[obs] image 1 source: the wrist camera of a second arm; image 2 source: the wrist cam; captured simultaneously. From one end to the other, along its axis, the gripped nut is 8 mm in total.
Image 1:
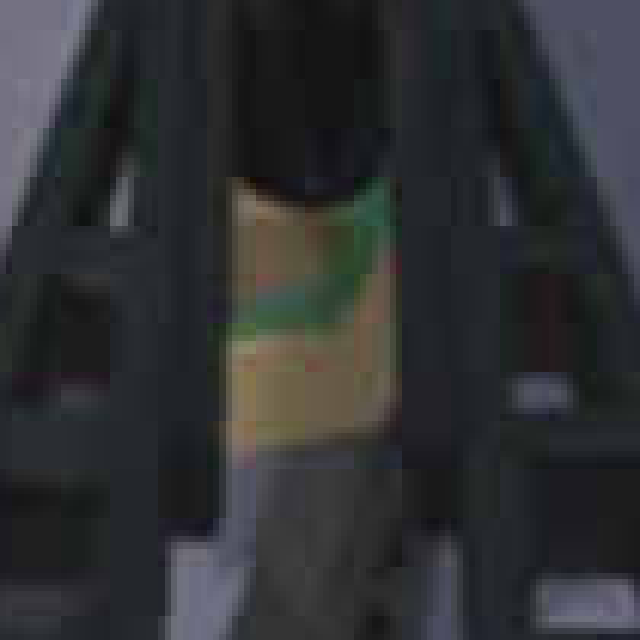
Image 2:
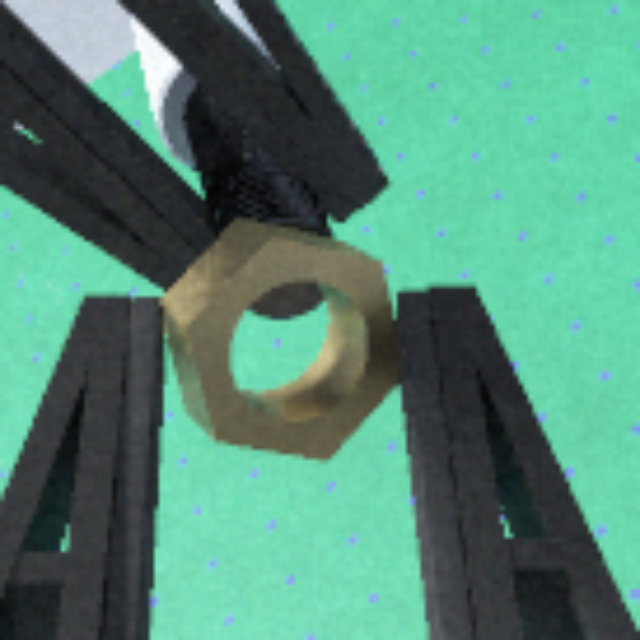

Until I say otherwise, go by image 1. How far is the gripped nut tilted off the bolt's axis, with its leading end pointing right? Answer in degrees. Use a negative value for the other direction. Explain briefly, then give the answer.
Leading end at [264, 244]
10 mm back along its center line: [312, 357]
If it were straight, that would be at [266, 355]
The difference has a component of 46.2 px right
At about 15.69 px/mm, that's 46.2 / 15.69 = 2.9 mm
Its rear end leans asin(2.9 / 10) = 17° that way, so its leading end points left
Answer: -17

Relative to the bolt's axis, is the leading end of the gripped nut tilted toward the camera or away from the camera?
away

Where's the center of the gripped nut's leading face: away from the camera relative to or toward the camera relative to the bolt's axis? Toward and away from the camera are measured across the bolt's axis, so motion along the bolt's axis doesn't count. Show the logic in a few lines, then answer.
Image 1: leading end at [264, 244], bolt at [309, 156]
Image 2: leading end at [264, 324], bolt at [284, 270]
Let g be the gap along the axis, d the offset away from image 1's camera, and s the offset to the right in image 1
s ≈ -2.9 mm
In image 1 it looks 5.3 mm out along the axis: 0.7 g - 0.71 d - 0.01 s = 5.3
In image 2 it looks 3.5 mm out along the axis: 0.48 g + 0.81 d - 0.35 s = 3.5
Solving: g = 6.6 mm, d = -0.9 mm
Answer: toward
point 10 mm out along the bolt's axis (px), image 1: [310, 271]
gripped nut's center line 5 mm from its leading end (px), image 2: [284, 339]
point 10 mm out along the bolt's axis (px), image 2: [304, 328]
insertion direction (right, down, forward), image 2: [-0.15, -0.37, 0.92]
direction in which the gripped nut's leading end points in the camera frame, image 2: [-0.33, -0.12, 0.94]
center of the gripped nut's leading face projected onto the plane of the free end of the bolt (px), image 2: [252, 286]
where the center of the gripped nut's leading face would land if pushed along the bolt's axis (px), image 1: [262, 166]

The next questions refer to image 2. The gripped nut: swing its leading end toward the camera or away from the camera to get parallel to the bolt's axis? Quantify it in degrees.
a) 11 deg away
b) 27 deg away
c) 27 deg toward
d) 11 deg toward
d
